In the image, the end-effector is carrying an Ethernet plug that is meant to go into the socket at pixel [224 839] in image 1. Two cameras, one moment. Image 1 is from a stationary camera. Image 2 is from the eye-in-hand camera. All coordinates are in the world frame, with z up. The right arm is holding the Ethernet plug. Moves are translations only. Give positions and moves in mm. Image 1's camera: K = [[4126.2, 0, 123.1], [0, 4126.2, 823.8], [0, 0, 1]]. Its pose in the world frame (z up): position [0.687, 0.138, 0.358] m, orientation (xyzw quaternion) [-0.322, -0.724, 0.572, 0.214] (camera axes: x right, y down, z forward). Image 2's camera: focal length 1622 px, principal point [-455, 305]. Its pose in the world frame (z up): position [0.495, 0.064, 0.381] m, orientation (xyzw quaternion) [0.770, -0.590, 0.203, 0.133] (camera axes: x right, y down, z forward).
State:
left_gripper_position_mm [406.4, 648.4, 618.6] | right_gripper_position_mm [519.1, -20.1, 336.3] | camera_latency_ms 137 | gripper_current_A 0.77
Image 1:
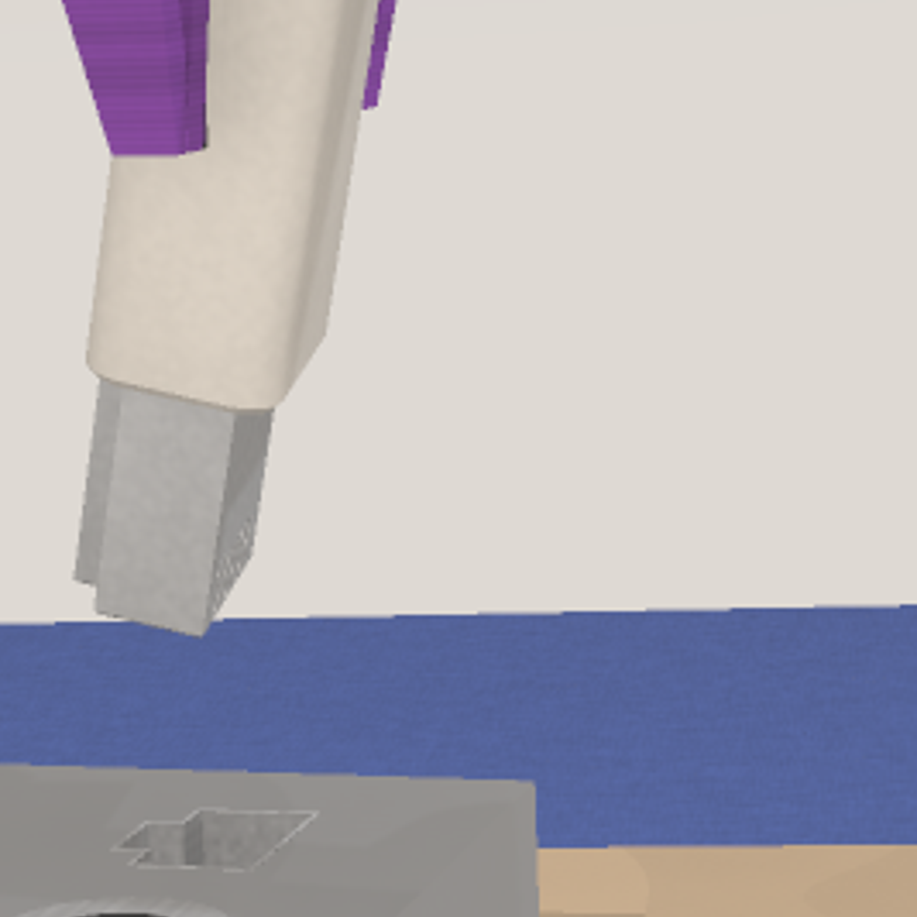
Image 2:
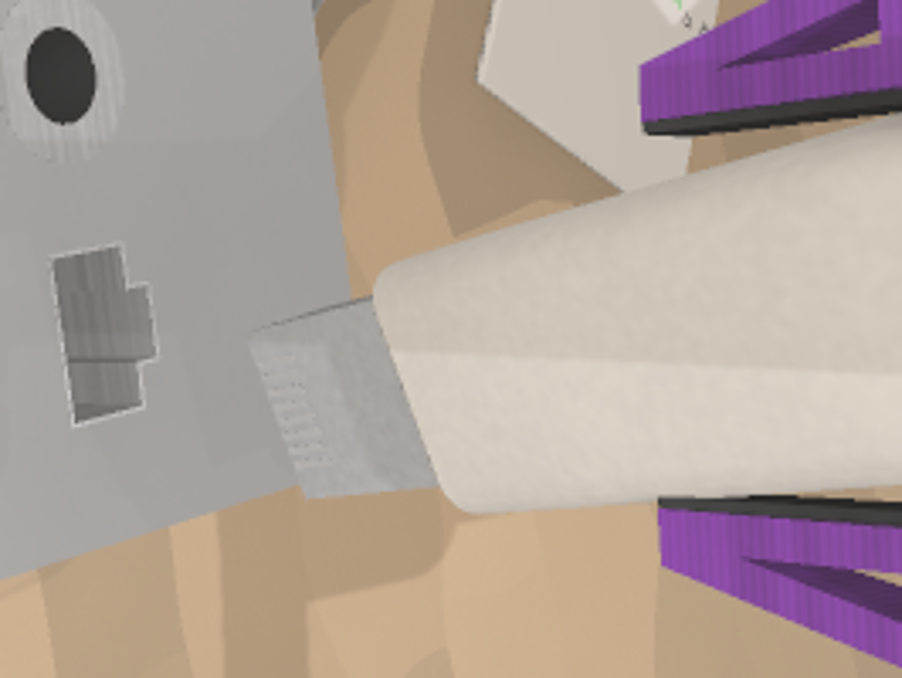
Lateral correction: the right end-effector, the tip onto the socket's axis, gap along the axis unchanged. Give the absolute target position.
[522.5, -13.7, 336.3]
